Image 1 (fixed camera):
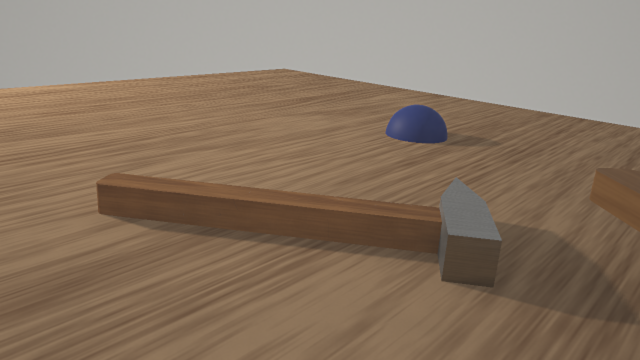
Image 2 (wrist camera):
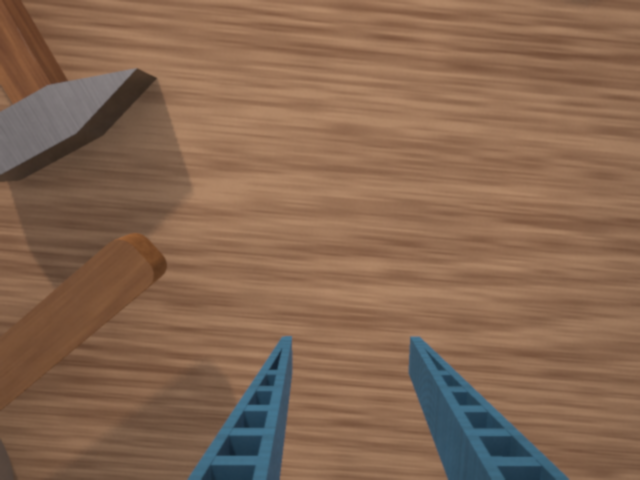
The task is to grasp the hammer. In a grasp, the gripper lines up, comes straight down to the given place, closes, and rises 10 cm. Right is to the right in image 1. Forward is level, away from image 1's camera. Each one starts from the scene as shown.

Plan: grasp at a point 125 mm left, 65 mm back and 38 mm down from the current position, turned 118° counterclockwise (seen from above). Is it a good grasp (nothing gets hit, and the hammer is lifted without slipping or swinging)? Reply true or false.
false

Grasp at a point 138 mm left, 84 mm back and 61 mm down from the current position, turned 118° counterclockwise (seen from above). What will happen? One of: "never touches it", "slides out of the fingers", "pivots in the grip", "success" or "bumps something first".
success

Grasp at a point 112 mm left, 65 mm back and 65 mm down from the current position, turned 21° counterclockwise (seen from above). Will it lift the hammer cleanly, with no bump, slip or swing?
No

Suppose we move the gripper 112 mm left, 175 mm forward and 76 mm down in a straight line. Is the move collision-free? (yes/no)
no

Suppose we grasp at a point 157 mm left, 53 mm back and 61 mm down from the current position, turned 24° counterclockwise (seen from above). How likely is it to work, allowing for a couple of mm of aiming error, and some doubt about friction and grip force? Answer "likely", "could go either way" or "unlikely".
likely

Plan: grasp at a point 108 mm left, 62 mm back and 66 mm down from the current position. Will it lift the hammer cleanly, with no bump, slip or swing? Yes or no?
No

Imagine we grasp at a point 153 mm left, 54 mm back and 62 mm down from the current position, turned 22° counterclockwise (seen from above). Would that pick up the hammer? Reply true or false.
true
